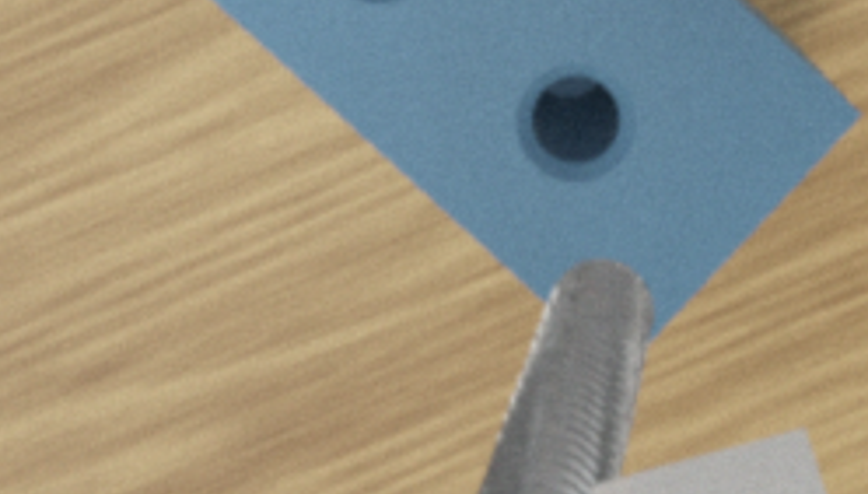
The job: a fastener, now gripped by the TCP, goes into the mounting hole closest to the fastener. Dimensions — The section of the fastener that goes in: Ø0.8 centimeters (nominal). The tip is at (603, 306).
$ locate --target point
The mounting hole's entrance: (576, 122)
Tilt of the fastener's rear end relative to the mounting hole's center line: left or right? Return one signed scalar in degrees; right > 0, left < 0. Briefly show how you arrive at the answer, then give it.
Tip at (603, 306)
20 mm back along its center line: (570, 418)
If it were straight, that would be at (616, 406)
The difference has a component of 45.8 px left
At about 15.57 px/mm, that's 45.8 / 15.57 = 2.9 mm
Its rear end leans asin(2.9 / 20) = 8° that way, so its tip points right
Answer: -8
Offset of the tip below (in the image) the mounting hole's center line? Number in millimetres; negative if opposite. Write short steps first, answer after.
Tip at (603, 306), mounting hole at (576, 122)
Gap along the axis ≈ 29.3 mm
Pushed straight in, it lands at (589, 205)
Its miss has a component of 82.8 px down in the image
Scale that way ≈ 10.7 px/mm
Offset = 82.8 / 10.7 = 7.7 mm
Answer: +7.7
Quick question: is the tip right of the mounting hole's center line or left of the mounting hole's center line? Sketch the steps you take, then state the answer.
Tip at (603, 306), mounting hole at (576, 122)
Gap along the axis ≈ 29.3 mm
Pushed straight in, it lands at (589, 205)
Its miss has a component of 13.2 px right
Scale that way ≈ 10.78 px/mm
Offset = 13.2 / 10.78 = 1.2 mm
Answer: right
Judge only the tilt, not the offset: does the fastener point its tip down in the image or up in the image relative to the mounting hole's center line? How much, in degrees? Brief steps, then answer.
Tip at (603, 306)
20 mm back along its center line: (570, 418)
If it were straight, that would be at (616, 406)
The difference has a component of 13.8 px down in the image
At about 15.38 px/mm, that's 13.8 / 15.38 = 0.9 mm
Its rear end leans asin(0.9 / 20) = 3° that way, so its tip points up in the image
Answer: up, 3°
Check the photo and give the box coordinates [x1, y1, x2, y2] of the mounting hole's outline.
[531, 78, 621, 166]
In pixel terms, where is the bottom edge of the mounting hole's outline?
(576, 167)
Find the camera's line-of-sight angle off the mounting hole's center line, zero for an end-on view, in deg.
12°
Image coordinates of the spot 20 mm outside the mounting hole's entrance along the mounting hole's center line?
(583, 175)
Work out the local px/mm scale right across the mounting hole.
10.8
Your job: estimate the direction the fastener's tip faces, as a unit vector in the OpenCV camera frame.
[0.16, -0.08, 0.98]
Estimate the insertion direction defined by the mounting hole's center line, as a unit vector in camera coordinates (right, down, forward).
[0.01, -0.03, 1.00]
